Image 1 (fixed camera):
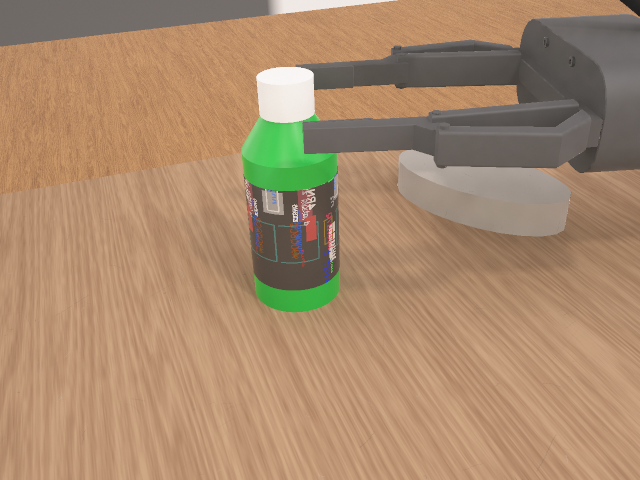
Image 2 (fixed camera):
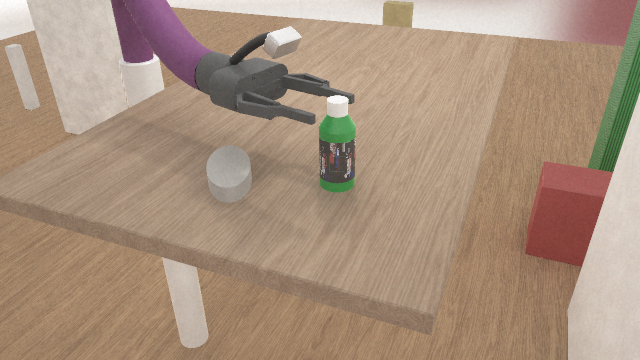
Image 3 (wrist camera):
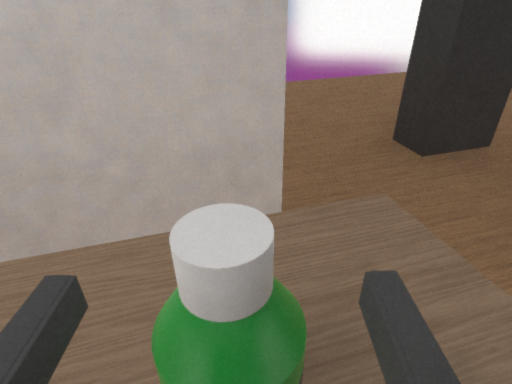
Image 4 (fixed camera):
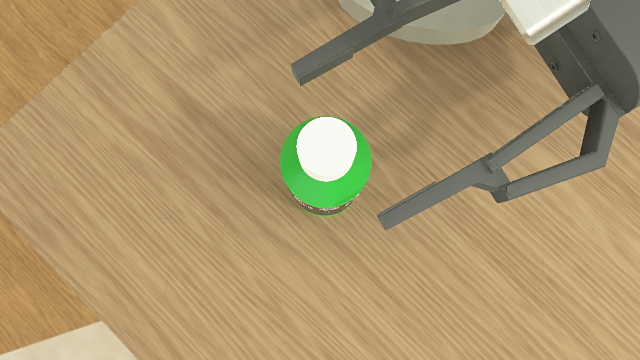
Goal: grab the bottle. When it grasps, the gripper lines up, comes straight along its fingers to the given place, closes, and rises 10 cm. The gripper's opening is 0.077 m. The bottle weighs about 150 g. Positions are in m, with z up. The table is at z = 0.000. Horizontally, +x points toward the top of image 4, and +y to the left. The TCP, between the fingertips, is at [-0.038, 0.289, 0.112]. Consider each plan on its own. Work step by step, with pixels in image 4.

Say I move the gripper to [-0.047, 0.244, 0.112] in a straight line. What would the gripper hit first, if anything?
Path of the gripper's tip: [337, 147] to [427, 165]
Height above the table: 0.112 m to 0.112 m
Nothing is in the way.
Answer: Nothing

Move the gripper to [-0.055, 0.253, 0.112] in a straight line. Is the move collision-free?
Path of the gripper's tip: [337, 147] to [409, 181]
Height above the table: 0.112 m to 0.112 m
Nothing is in the way.
Answer: Yes.

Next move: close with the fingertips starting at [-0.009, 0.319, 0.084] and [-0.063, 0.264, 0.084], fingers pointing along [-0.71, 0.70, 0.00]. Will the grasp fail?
Open fingertips: [282, 106] and [381, 202]
Their height above the table: 0.084 m
Way in: clear.
The fingers overlap it by 0.019 m from their tips.
Width at the pads: 0.047 m
Once gripped, the pads press on it about 15° from head-on.
Weight: about 150 g
Center of mass: [325, 170]
The pads can hold that.
Answer: No

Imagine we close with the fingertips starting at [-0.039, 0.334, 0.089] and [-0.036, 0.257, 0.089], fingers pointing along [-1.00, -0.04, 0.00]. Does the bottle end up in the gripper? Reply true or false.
Open fingertips: [252, 156] and [393, 151]
Their height above the table: 0.089 m
Way in: clear.
The fingers overlap it by 0.021 m from their tips.
Width at the pads: 0.049 m
Once gripped, the pads press on it about 10° from head-on.
Weight: about 150 g
Center of mass: [325, 170]
The pads can hold that.
Answer: true

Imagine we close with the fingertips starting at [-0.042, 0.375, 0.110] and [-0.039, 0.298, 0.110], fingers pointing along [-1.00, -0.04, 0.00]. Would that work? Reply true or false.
Open fingertips: [165, 155] and [319, 149]
Their height above the table: 0.110 m
Way in: a finger hits the bottle at [325, 126].
Answer: false

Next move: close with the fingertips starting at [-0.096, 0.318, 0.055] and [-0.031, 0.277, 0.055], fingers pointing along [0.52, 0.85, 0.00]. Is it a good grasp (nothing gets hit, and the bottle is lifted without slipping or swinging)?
Open fingertips: [286, 262] and [352, 154]
Their height above the table: 0.055 m
Way in: a finger hits the bottle at [362, 161].
Answer: No

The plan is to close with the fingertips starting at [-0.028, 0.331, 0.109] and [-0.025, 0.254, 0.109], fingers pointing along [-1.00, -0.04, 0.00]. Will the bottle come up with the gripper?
Open fingertips: [253, 128] and [405, 122]
Their height above the table: 0.109 m
Way in: clear.
The fingers overlap it by 0.001 m from their tips.
They meet a corner or a slope.
That's too steep for friction to hold.
Answer: No.
